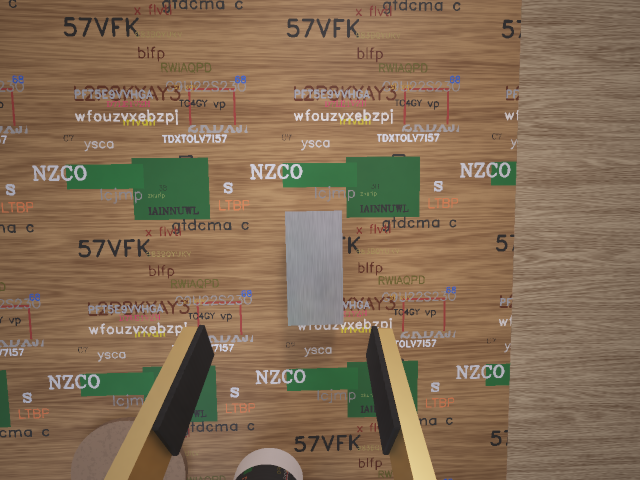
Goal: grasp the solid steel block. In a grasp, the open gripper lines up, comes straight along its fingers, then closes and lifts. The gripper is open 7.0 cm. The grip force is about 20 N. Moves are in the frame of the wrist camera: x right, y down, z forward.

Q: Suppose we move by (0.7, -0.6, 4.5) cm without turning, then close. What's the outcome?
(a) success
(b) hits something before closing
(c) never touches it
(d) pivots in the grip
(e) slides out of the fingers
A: c
